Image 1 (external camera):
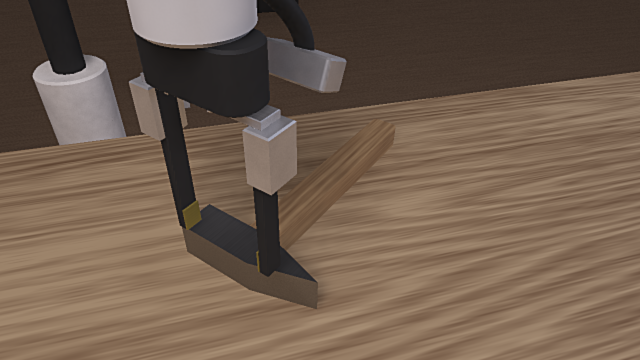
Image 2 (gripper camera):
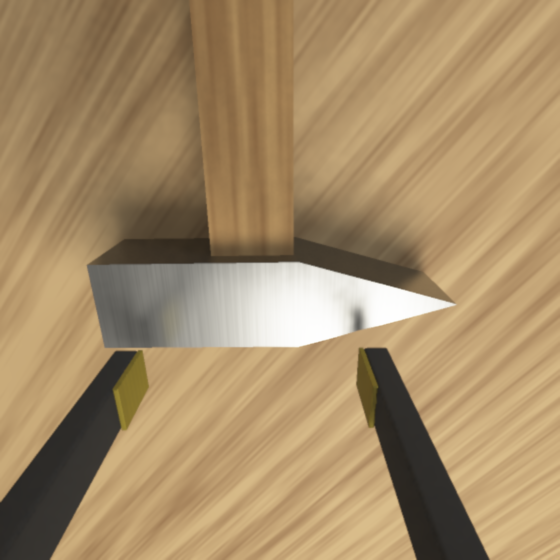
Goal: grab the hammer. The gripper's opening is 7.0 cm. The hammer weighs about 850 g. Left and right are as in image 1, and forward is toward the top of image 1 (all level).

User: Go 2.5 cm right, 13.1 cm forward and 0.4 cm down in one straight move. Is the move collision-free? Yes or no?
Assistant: Yes
